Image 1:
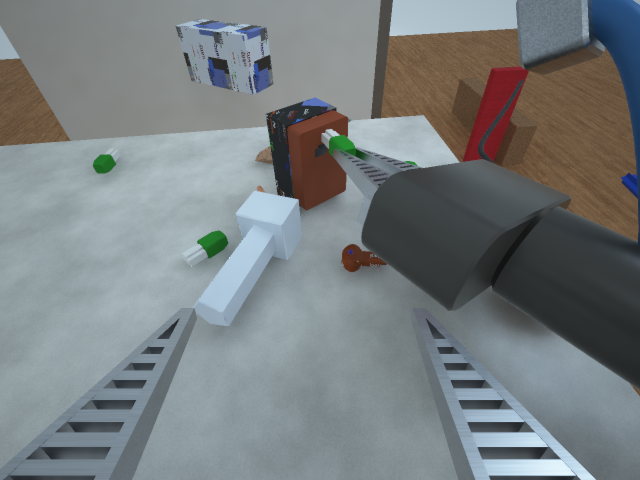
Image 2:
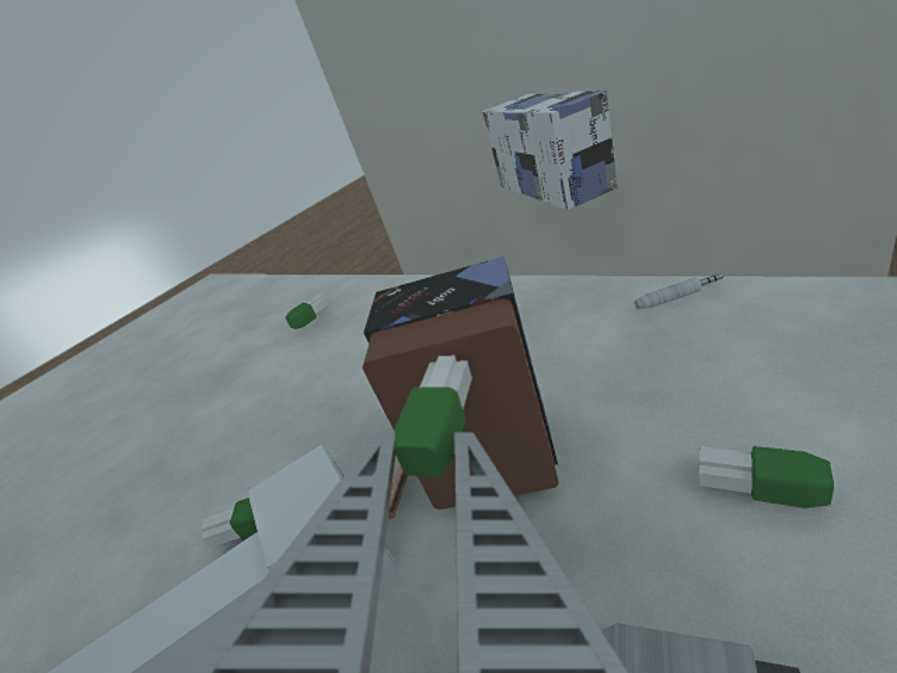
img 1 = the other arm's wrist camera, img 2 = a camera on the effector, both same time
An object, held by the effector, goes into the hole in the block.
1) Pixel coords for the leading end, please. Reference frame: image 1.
(328, 136)
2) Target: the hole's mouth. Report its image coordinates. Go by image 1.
(321, 151)
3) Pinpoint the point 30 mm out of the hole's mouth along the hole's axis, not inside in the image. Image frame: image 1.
(345, 166)
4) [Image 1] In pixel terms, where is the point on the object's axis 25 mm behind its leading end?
(342, 150)
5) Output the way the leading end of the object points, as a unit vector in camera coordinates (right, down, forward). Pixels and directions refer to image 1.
[-0.42, -0.62, 0.66]
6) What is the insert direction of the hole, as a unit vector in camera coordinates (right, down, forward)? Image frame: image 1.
[-0.61, -0.54, 0.57]
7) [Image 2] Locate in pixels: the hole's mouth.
(443, 399)
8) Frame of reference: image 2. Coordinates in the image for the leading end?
(451, 370)
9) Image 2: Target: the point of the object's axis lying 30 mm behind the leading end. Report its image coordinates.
(423, 447)
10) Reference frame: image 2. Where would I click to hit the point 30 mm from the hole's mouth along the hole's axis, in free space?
(440, 474)
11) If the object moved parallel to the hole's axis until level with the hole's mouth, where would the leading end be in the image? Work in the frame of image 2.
(451, 367)
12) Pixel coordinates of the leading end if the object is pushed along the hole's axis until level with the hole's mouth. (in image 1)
(326, 135)
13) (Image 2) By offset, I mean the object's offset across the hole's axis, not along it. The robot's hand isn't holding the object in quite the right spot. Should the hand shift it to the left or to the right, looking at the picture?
It should shift it to the left.
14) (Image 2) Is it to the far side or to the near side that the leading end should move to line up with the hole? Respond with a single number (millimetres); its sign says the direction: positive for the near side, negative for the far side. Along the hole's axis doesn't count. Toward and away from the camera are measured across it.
-13
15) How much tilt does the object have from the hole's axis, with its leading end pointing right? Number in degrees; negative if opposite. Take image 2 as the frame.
13
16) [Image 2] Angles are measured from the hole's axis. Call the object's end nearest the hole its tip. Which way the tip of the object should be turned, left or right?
It should be turned to the left.
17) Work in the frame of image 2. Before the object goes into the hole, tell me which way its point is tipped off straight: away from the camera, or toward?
Toward
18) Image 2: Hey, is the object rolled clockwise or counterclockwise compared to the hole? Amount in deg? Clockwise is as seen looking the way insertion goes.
clockwise, 4°
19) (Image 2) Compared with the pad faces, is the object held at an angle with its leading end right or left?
right
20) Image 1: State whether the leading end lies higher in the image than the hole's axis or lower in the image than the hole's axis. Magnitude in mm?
higher, 13 mm
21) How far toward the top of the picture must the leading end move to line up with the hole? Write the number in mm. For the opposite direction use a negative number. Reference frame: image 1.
-13
